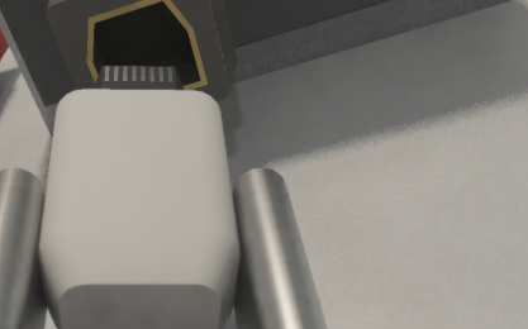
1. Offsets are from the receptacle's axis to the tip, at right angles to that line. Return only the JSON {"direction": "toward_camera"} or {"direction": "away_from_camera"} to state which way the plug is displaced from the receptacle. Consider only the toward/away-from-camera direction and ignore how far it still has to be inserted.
{"direction": "away_from_camera"}
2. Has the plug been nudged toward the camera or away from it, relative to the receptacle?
Away from it
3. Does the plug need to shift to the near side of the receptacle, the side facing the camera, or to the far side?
near
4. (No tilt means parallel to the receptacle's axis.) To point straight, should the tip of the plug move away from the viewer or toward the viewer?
away
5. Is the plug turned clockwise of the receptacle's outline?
Yes.
